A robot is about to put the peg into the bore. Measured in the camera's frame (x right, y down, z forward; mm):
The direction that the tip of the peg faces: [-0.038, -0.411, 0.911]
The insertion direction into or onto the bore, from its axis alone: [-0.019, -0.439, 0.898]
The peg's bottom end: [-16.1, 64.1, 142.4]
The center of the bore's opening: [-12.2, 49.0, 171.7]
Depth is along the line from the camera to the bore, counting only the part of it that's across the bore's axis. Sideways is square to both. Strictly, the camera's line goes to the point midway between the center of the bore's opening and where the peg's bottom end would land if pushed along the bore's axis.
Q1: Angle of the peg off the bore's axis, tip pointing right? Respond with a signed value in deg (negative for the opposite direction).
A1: -1
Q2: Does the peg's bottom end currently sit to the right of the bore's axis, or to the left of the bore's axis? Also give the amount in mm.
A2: 4.4 mm left
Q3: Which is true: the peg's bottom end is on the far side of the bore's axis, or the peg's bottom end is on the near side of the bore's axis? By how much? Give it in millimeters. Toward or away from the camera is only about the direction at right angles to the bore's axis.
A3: 1.1 mm to the far side
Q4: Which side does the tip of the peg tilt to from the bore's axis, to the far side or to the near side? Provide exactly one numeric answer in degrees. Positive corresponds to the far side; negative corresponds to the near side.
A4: 2
